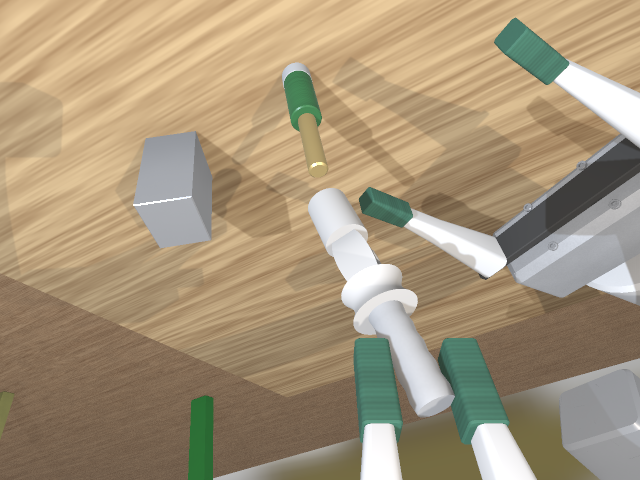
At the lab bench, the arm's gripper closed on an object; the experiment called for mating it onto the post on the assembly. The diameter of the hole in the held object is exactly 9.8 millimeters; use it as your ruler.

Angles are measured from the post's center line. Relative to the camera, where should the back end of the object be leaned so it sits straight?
Away from the camera
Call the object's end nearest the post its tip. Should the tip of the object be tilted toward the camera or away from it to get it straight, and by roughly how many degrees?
Toward the camera, 7°
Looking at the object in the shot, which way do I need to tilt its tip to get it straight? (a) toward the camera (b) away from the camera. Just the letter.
a
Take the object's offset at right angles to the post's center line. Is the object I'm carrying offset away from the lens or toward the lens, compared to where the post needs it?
It's offset away from the lens.
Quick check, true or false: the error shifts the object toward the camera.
False
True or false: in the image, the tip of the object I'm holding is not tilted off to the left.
False
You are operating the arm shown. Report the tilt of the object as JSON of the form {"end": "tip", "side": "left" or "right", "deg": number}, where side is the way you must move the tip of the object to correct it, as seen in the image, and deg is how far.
{"end": "tip", "side": "right", "deg": 10}
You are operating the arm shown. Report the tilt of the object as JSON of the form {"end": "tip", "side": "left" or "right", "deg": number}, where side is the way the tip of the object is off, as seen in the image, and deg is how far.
{"end": "tip", "side": "left", "deg": 10}
